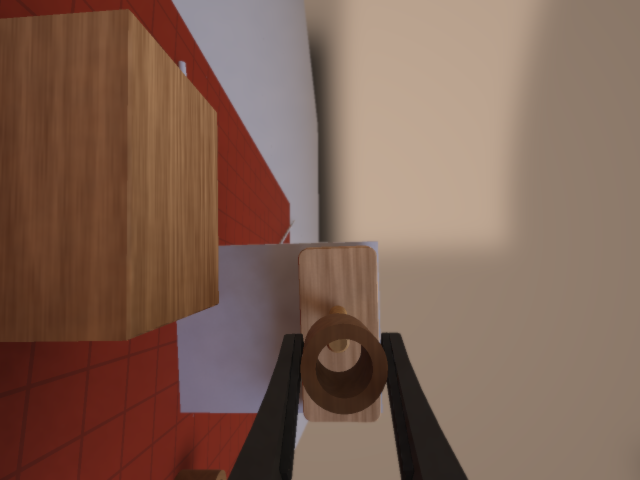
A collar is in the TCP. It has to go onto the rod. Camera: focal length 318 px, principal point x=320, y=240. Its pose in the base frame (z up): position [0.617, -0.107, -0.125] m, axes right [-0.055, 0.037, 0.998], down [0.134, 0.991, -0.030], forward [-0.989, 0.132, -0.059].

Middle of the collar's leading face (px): x=338, y=348
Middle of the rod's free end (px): x=337, y=342
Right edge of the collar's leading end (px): x=373, y=348
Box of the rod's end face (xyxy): [328, 332, 347, 351]
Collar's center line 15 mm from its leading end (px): x=342, y=363
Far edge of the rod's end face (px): x=337, y=351
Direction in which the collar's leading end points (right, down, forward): [-0.01, 0.10, 0.99]
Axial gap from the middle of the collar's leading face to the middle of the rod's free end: 8.5 mm
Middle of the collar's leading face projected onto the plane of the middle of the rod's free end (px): x=338, y=338
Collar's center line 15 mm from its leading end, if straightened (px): x=338, y=371
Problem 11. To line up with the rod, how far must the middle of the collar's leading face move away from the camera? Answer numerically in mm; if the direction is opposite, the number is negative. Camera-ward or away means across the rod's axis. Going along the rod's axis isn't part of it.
+1.2
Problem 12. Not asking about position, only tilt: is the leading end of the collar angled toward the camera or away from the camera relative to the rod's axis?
Away
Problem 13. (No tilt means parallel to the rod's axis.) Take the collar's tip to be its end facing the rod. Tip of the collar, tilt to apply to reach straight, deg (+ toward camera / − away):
7°
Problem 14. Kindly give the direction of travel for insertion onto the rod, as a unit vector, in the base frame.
[-0.99, 0.11, 0.00]
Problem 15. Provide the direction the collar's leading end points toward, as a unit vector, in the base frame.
[-0.97, 0.23, -0.07]
